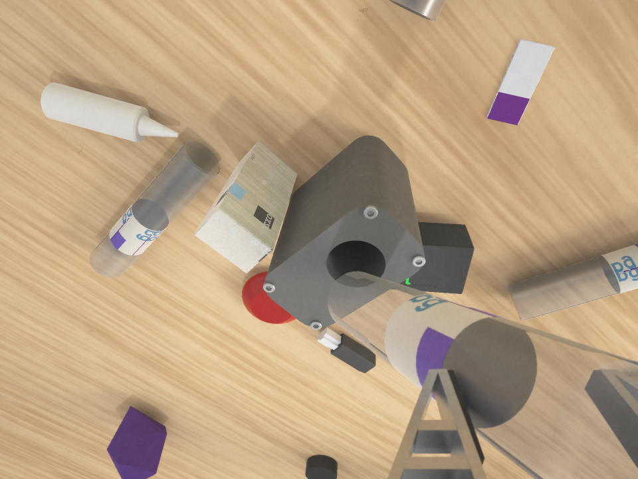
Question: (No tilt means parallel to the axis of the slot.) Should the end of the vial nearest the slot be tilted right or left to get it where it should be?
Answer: right

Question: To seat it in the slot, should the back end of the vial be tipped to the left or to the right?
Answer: left

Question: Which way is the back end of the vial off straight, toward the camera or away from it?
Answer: Toward the camera, by 32.0°.

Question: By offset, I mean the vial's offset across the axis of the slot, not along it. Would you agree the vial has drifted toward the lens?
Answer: No
